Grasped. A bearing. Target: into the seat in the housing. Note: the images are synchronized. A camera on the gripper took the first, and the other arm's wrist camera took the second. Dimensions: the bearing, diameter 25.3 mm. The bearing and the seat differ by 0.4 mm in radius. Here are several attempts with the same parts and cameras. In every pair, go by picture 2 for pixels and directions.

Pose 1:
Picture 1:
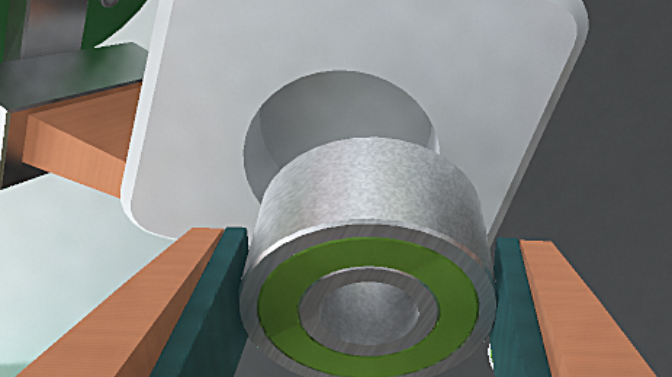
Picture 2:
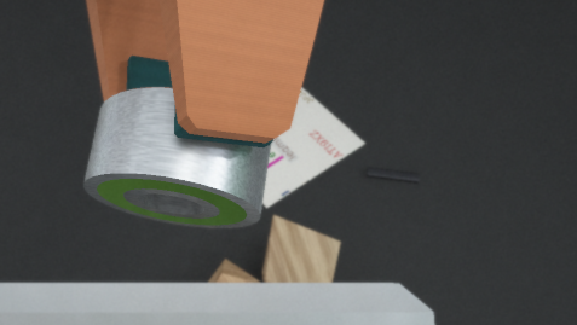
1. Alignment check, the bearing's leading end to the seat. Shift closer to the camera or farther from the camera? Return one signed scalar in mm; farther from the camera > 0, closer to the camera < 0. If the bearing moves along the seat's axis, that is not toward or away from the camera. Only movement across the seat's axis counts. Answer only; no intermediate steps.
-4.2
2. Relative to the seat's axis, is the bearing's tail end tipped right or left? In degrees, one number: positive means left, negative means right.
-10
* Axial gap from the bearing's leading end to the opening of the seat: 12.5 mm

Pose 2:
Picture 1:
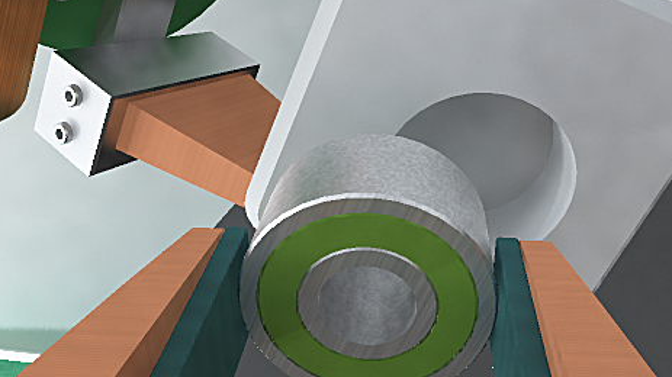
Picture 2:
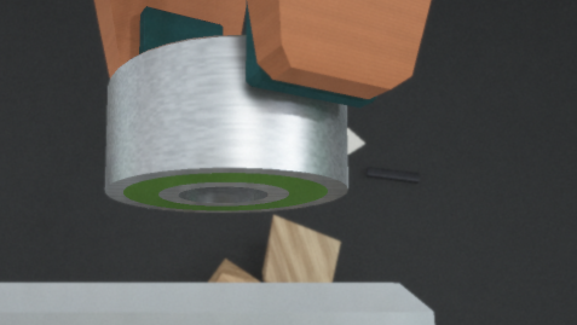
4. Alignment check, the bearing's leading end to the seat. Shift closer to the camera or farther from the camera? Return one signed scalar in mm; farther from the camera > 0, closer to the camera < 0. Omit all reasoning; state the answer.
+11.8
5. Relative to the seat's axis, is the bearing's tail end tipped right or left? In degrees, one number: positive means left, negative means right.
-1
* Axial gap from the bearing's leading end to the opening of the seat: 10.0 mm
